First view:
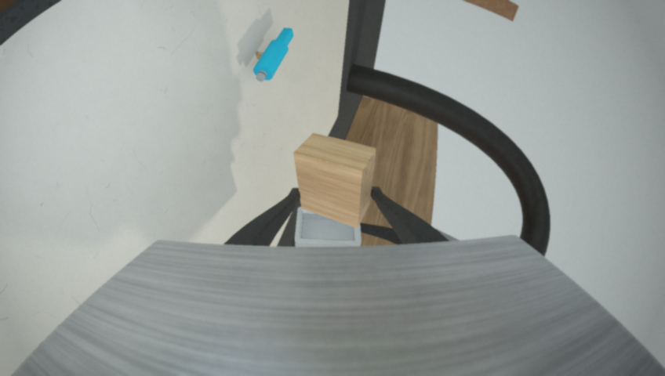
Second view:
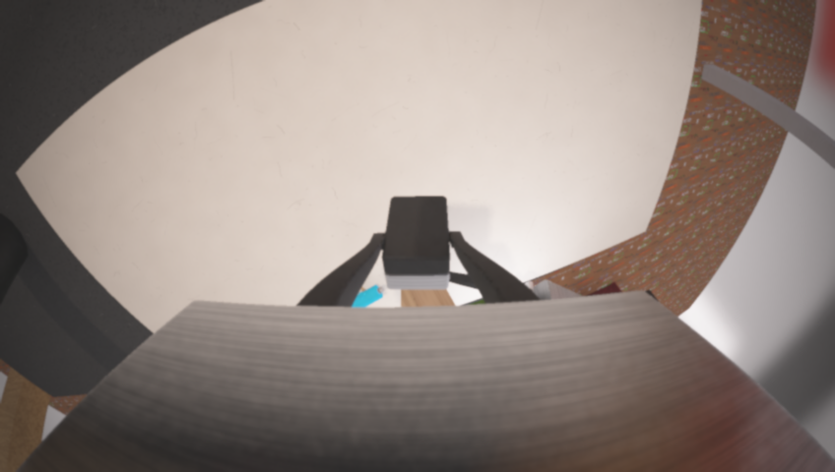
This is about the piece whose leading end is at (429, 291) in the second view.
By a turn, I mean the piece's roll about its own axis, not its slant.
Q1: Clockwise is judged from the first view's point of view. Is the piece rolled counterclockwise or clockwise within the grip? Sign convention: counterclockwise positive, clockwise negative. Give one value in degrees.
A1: -26

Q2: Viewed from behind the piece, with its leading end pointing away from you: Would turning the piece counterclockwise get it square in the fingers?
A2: Yes

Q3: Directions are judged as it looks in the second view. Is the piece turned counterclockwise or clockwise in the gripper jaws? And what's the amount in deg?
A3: Counterclockwise, 26°

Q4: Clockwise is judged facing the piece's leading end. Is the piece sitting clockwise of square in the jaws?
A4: No
